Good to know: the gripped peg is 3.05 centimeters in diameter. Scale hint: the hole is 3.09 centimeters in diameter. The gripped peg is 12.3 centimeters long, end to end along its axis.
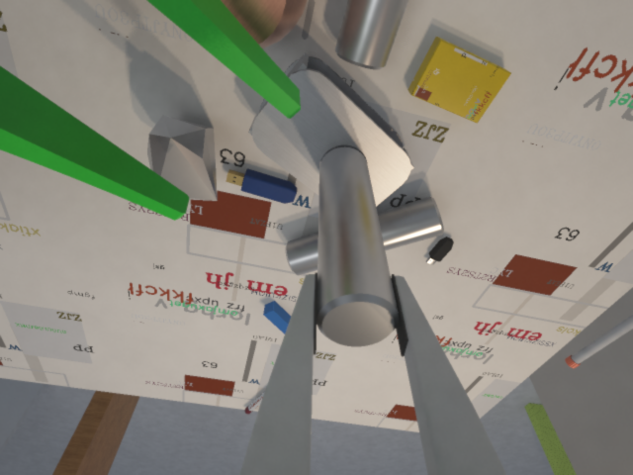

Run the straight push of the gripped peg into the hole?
Yes. It's lined up and straight, so push it straight in.
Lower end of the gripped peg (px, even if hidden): (343, 168)
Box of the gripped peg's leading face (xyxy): [322, 148, 364, 186]
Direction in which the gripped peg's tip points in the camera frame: [0.02, -0.62, 0.78]
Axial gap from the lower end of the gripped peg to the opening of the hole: 1.0 mm
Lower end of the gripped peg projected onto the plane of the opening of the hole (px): (343, 167)
